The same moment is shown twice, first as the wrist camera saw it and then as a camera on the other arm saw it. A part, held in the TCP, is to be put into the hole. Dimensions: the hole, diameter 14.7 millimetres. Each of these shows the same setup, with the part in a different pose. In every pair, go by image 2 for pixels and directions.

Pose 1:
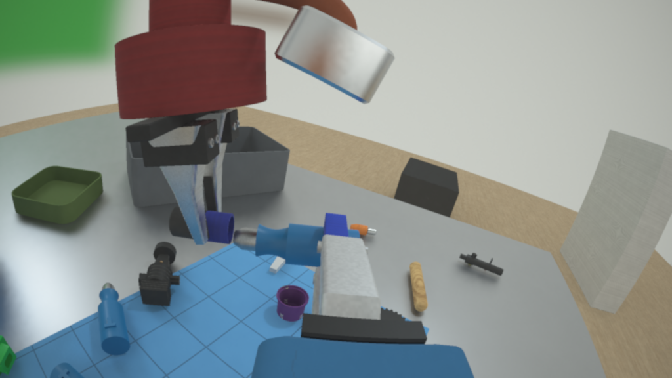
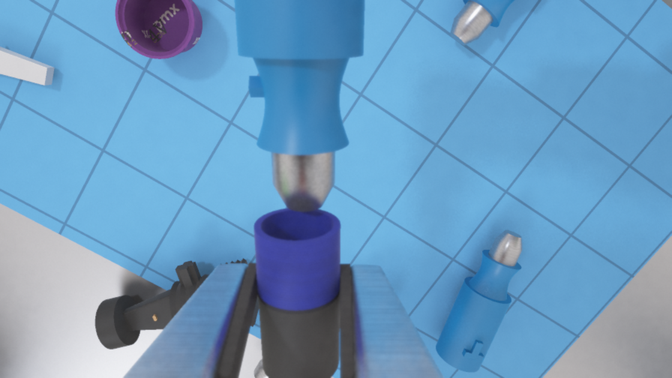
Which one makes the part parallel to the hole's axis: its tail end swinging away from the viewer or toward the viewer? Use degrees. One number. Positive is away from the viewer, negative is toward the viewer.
0
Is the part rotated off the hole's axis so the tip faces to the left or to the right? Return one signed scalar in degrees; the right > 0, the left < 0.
0
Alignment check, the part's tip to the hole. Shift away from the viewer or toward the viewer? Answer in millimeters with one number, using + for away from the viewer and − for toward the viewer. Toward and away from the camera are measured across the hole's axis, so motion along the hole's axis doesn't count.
-5
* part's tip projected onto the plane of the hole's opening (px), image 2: [304, 214]
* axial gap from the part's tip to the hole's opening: 2 mm

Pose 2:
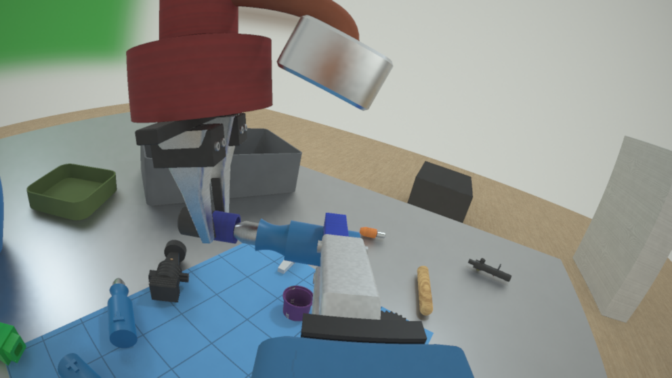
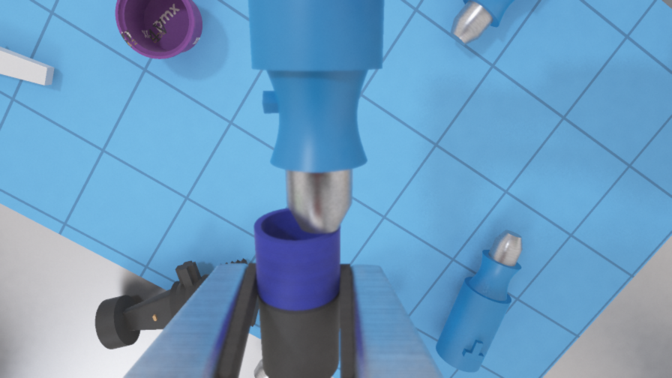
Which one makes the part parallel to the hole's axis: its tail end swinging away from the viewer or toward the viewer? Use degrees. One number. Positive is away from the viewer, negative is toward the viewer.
-4
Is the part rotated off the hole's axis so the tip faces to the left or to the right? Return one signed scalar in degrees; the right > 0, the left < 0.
0
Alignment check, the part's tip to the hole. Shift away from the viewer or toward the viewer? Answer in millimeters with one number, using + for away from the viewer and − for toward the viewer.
+2
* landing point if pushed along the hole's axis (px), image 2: [319, 227]
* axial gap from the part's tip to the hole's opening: 0 mm

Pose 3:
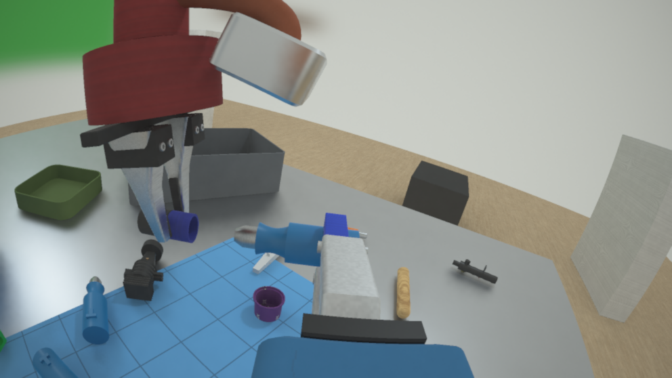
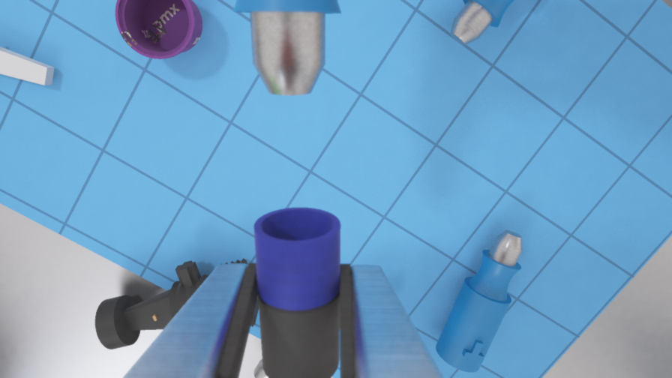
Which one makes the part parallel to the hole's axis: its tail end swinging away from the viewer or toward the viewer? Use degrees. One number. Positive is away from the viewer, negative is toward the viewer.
0
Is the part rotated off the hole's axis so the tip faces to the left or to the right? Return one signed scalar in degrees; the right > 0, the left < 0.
0
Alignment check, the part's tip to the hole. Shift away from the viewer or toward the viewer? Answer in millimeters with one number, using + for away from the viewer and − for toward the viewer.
0
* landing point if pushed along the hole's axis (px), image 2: [293, 223]
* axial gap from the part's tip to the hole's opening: 26 mm

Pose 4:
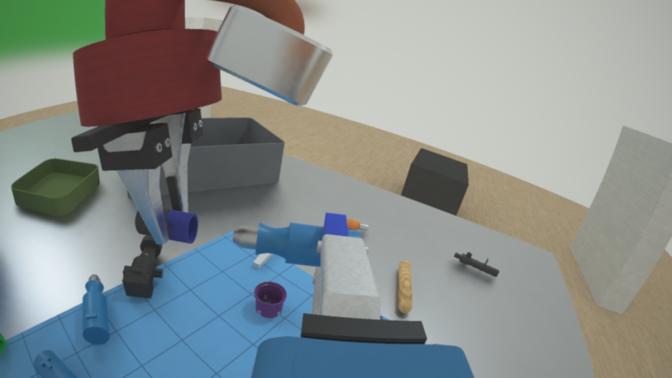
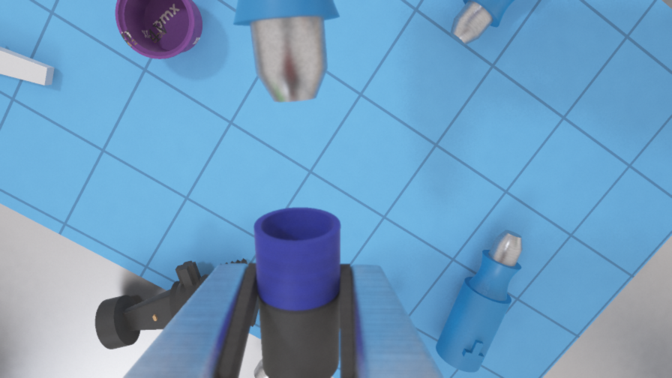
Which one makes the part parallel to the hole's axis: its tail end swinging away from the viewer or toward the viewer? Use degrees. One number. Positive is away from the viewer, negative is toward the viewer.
-4
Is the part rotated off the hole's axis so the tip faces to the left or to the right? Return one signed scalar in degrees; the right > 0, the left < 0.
+4
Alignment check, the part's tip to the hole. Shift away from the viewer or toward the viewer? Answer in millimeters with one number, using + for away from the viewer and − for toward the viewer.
0
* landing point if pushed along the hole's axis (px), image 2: [298, 224]
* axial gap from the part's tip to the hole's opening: 25 mm
